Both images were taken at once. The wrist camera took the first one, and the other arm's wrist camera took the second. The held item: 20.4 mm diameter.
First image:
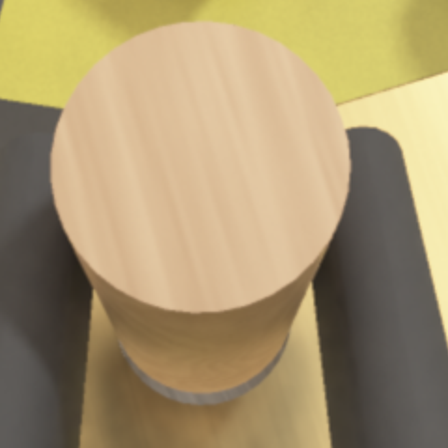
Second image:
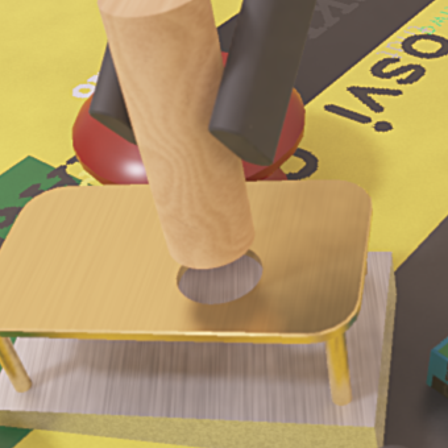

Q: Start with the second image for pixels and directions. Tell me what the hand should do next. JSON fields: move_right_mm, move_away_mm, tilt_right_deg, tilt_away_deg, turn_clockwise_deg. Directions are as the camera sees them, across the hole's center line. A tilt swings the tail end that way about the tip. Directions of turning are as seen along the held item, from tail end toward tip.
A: {"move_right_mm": 0.0, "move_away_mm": 0.1, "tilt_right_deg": 0, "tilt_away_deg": 0, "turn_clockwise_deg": 0}
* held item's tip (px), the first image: (203, 297)
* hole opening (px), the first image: (203, 312)
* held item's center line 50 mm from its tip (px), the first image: (201, 190)
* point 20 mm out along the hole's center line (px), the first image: (203, 283)
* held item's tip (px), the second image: (211, 238)
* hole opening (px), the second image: (219, 273)
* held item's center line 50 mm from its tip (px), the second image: (162, 34)
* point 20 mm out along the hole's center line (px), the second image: (203, 206)
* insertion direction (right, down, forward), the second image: [0.17, 0.67, 0.72]
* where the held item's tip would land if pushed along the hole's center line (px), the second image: (219, 273)
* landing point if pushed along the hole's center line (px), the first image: (203, 312)
